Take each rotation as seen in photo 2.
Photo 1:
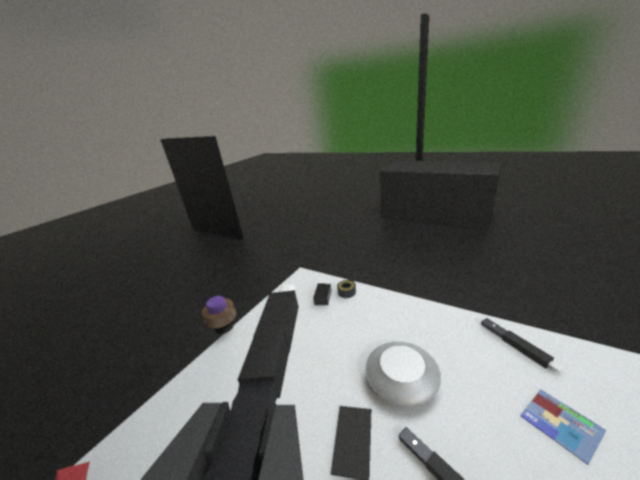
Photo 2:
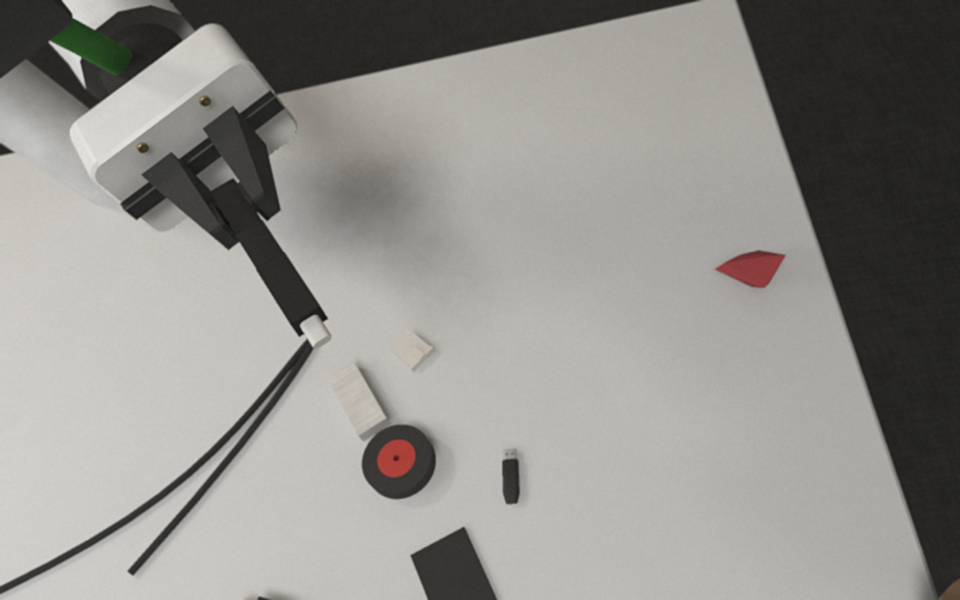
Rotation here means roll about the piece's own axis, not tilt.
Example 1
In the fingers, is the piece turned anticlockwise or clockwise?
clockwise
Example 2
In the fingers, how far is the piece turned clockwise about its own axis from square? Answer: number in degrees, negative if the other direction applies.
+9
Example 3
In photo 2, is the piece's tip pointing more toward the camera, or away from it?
toward
